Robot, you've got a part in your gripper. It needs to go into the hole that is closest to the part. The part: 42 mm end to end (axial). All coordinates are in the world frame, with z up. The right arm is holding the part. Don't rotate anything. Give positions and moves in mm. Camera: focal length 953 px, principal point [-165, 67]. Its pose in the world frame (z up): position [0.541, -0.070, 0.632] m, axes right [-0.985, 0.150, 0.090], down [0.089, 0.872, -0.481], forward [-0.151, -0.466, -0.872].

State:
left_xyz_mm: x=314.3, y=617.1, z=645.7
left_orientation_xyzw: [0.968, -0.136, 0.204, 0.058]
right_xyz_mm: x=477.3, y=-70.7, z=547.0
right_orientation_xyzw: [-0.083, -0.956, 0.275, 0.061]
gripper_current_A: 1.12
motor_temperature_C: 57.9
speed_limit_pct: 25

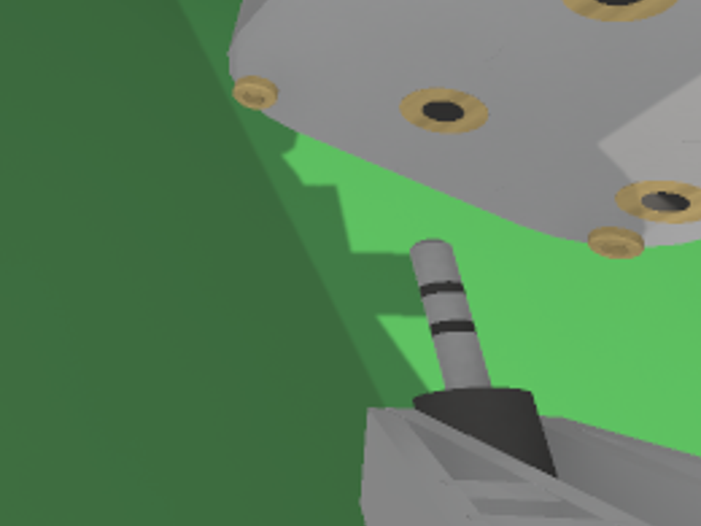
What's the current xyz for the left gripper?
x=314.3, y=617.1, z=645.7
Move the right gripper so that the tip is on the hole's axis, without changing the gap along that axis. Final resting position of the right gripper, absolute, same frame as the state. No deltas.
x=477.3, y=-70.7, z=546.5
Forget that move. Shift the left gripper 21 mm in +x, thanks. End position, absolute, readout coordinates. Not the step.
x=335.3, y=617.1, z=645.7
